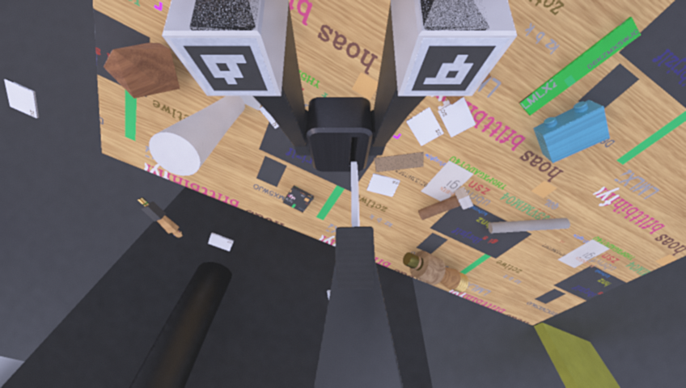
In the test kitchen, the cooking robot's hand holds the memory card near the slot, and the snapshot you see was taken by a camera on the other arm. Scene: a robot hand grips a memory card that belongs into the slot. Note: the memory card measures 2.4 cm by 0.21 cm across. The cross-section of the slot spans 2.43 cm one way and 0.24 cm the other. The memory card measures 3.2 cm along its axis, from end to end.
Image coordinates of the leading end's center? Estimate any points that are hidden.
(355, 175)
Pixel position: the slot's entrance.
(353, 153)
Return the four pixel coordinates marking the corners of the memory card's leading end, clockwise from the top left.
(351, 161), (356, 161), (358, 186), (353, 187)
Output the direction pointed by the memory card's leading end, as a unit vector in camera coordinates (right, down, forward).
[0.01, -0.92, 0.38]
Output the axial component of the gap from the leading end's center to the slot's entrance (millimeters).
12
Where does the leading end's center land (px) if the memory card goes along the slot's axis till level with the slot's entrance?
(354, 150)
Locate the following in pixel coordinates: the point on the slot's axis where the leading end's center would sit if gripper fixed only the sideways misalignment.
(353, 178)
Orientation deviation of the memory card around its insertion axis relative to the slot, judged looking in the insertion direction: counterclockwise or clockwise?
counterclockwise
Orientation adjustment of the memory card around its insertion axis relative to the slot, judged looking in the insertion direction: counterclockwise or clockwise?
clockwise
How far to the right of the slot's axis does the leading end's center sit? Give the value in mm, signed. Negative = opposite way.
+1
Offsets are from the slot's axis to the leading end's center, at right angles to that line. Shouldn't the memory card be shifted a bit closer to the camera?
No
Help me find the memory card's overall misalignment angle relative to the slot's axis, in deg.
1
